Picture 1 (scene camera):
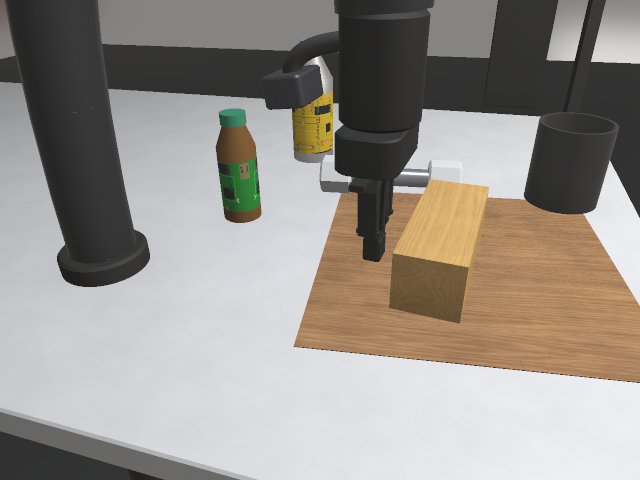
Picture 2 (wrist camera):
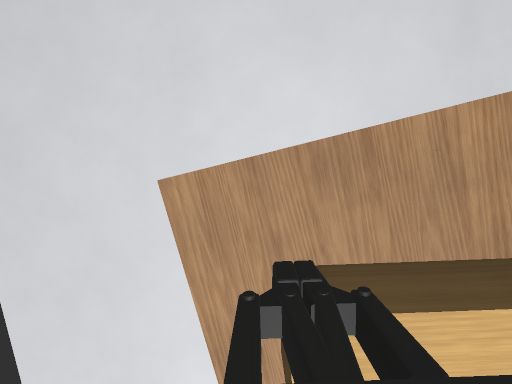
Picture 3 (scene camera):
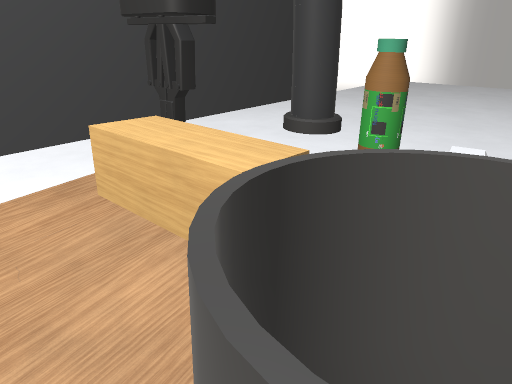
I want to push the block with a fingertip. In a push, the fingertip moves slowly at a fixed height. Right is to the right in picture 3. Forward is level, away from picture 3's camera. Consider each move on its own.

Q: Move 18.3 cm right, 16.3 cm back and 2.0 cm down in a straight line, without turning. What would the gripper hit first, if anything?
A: The dumbbell

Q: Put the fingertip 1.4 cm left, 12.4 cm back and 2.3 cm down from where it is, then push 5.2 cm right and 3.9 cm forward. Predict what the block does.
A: It slides along with almost no turn.

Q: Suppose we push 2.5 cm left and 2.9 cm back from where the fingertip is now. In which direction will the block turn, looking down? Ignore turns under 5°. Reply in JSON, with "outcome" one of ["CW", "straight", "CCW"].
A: {"outcome": "CCW"}

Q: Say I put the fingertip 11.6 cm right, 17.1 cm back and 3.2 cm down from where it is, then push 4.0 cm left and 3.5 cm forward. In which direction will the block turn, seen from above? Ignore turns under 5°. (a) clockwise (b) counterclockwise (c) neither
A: c

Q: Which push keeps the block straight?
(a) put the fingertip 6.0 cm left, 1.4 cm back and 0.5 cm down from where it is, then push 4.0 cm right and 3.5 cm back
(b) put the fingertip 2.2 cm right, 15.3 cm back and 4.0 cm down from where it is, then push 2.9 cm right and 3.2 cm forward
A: (a)

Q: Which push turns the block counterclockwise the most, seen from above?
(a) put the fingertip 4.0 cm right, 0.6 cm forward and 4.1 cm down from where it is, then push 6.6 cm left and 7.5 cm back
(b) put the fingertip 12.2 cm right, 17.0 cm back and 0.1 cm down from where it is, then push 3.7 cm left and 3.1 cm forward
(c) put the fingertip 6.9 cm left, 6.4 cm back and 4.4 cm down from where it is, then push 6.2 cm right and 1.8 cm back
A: (a)

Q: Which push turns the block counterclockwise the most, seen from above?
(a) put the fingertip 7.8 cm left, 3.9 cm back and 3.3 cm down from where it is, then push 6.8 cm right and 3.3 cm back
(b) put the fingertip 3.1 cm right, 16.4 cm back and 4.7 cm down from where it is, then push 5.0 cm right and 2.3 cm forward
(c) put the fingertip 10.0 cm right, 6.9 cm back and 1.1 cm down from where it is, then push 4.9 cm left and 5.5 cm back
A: (b)

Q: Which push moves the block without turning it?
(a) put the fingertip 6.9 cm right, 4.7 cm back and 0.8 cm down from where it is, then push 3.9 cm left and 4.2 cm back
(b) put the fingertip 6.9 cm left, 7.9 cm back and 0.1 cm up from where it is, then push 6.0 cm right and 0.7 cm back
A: (a)

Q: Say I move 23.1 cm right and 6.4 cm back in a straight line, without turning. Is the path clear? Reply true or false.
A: true
